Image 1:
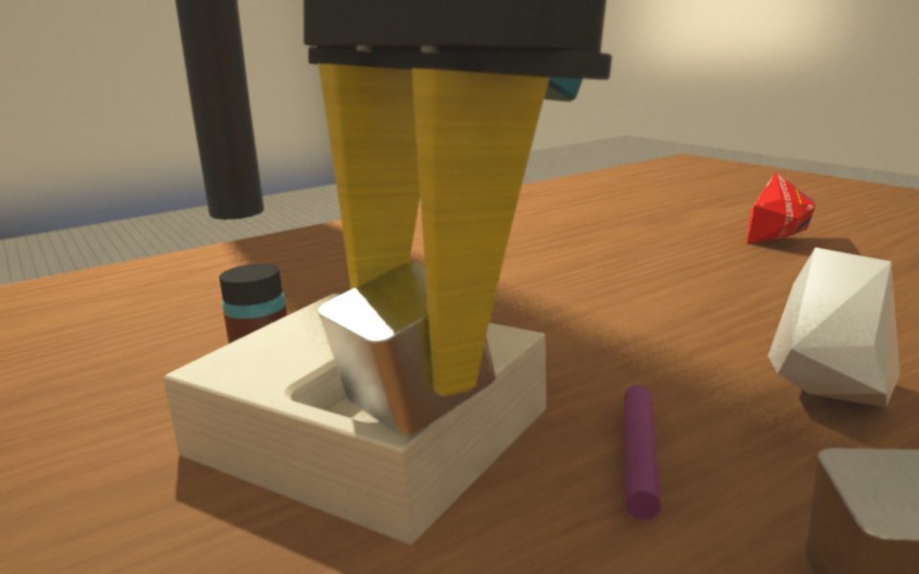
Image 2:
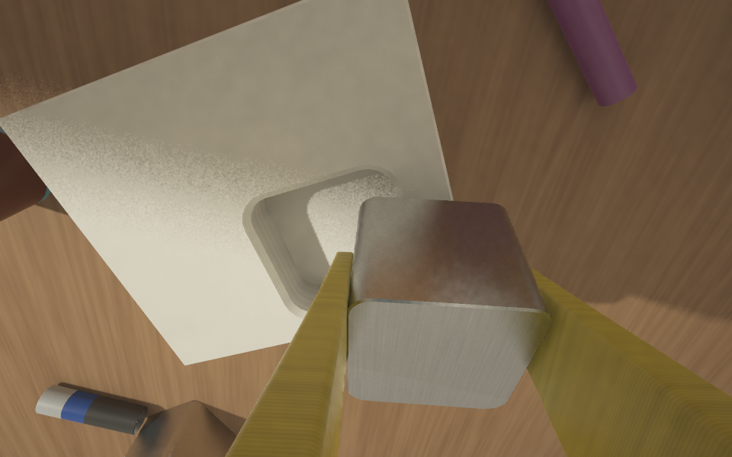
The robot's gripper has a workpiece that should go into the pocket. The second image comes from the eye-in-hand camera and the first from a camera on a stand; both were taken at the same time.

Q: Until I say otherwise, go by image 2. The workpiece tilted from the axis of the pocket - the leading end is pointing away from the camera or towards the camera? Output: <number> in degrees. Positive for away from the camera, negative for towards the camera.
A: -11
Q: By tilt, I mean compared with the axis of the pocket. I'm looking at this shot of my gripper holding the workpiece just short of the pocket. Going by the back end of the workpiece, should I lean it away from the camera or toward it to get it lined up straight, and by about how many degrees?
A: Toward the camera, 11°
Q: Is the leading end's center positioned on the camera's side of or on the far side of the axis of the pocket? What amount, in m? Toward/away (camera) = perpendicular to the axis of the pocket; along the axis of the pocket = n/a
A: 0.0025 m to the camera's side
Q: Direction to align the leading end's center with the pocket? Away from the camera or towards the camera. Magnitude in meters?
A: 0.0025 m away
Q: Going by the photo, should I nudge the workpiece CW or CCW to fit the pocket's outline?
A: Nudge it 20° CCW.
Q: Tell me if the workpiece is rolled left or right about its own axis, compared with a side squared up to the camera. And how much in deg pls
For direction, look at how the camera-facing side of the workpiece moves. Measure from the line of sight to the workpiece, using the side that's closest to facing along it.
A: 12° right
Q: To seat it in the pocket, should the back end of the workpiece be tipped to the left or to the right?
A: right
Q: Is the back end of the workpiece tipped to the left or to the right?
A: left
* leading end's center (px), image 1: [420, 387]
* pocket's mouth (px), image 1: [370, 380]
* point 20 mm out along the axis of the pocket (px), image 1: [365, 329]
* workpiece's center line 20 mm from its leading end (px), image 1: [406, 336]
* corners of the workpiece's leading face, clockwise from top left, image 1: [343, 396], [432, 344], [500, 378], [406, 439]
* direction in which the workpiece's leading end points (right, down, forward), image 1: [0.21, 0.88, 0.43]
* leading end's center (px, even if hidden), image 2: [425, 254]
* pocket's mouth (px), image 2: [337, 251]
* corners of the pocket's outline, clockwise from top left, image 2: [239, 207], [387, 164], [425, 291], [298, 320]
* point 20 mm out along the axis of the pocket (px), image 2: [329, 291]
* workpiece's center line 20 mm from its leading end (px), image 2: [431, 309]
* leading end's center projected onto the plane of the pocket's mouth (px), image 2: [423, 244]
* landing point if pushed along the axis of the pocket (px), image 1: [421, 402]
